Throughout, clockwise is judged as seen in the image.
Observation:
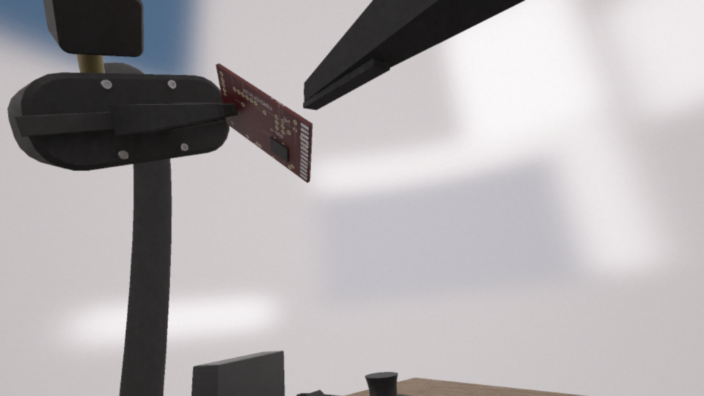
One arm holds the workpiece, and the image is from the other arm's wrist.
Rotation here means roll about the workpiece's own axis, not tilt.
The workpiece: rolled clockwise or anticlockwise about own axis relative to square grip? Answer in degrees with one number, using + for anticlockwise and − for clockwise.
18
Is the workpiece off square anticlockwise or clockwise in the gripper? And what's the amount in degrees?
18 degrees anticlockwise
